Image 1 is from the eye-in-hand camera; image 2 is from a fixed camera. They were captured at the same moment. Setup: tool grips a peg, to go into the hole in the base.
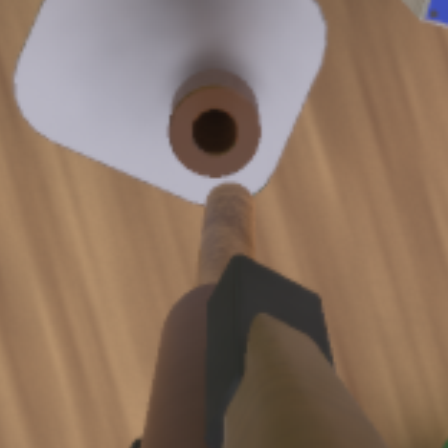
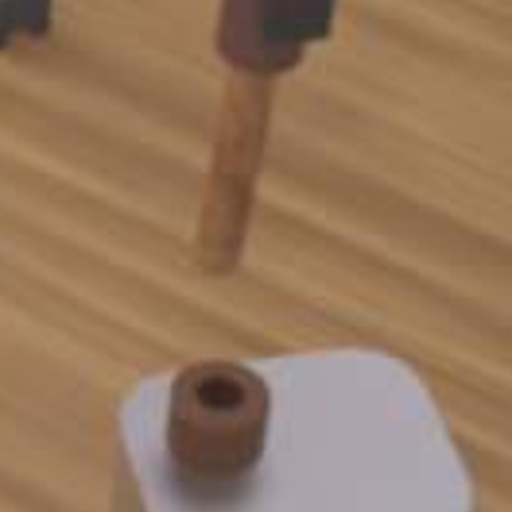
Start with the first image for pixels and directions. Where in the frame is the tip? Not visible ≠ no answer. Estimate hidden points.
[230, 207]

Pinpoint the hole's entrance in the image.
[214, 132]

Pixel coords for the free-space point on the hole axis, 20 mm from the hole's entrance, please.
[214, 186]

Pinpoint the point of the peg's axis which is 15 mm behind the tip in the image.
[227, 257]

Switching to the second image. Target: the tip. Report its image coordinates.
[216, 260]

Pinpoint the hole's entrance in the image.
[221, 392]

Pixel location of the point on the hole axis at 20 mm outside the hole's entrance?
[235, 276]

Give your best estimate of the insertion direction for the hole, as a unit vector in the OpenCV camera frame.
[0.02, 0.72, 0.69]

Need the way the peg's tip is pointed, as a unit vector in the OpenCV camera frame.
[-0.04, 0.71, 0.71]

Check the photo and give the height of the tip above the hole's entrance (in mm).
22.3 mm

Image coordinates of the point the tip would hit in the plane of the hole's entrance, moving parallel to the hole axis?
[201, 390]

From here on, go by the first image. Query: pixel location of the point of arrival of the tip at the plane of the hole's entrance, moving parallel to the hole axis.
[227, 144]

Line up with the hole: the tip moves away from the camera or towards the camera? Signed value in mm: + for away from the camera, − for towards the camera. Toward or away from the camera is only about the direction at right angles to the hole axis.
-1.7

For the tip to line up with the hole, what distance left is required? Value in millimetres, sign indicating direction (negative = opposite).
1.8

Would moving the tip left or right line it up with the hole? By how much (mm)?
left, 1.8 mm

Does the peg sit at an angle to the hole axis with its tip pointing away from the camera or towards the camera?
away

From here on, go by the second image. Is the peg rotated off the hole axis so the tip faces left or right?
left

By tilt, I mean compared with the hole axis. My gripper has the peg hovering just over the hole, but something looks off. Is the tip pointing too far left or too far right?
Too far left.
